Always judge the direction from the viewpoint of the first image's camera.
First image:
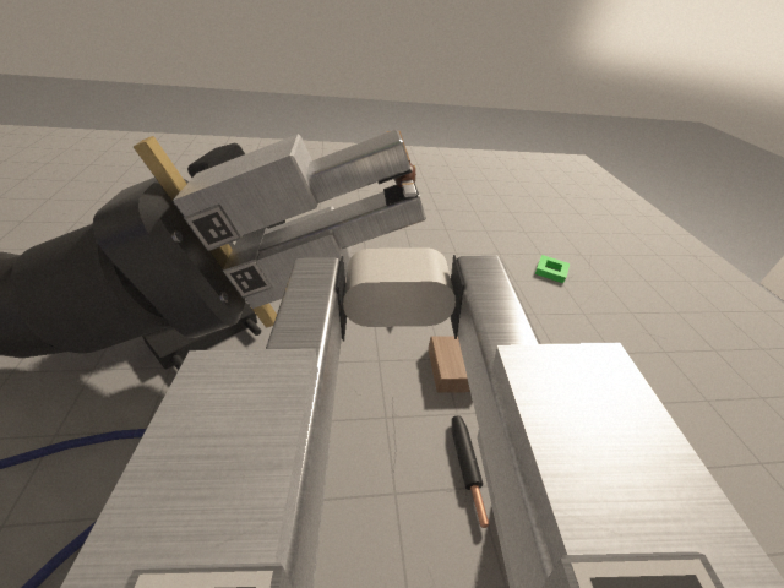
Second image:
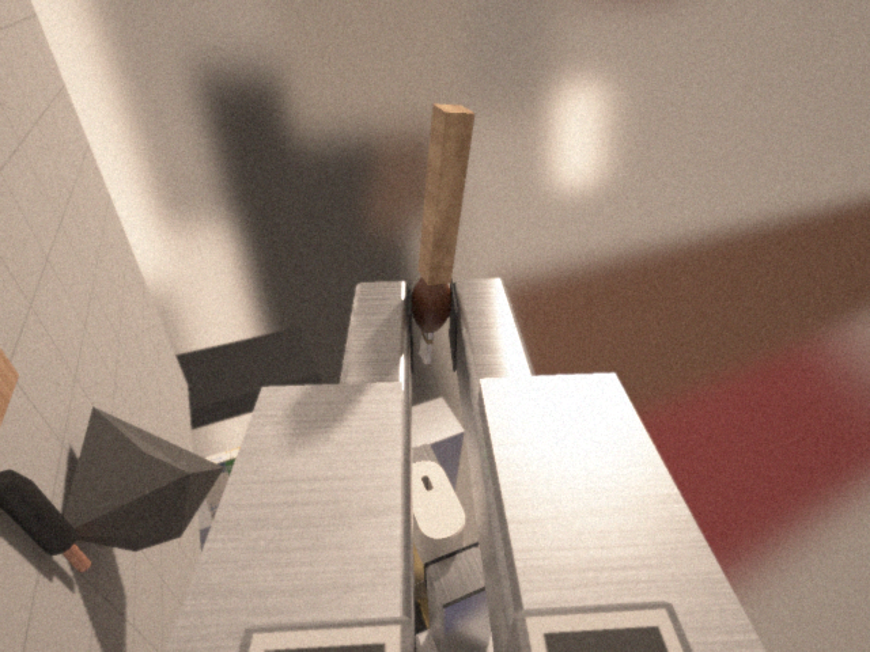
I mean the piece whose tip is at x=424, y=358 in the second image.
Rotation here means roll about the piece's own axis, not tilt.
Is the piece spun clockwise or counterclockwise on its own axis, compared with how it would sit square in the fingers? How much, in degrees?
Clockwise, 17 degrees
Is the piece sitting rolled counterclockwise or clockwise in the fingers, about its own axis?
Clockwise
